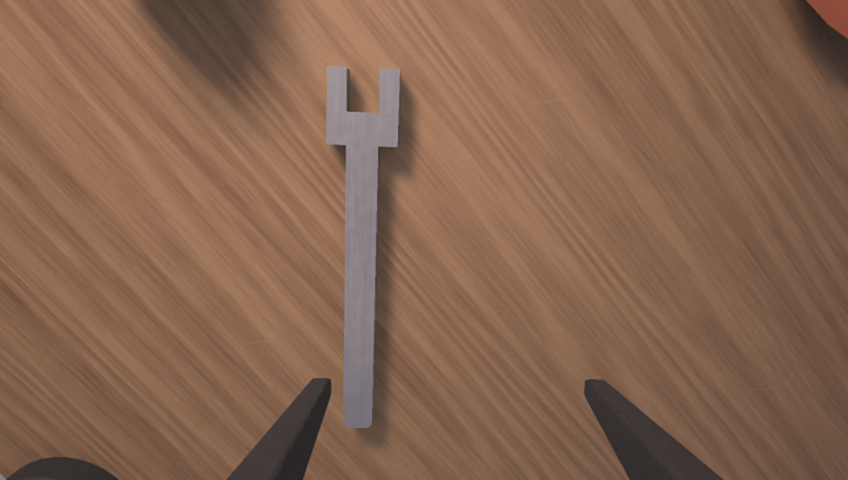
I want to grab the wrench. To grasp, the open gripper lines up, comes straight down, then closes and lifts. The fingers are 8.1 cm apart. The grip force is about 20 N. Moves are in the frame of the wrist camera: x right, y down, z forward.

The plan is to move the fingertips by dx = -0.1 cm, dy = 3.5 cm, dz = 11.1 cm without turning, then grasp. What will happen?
A finger hits the wrench on the way in.

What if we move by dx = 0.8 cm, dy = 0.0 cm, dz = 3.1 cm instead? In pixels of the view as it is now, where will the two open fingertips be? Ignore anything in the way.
[367, 359] and [575, 360]

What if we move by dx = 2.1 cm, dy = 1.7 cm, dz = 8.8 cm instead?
[407, 363] and [565, 364]
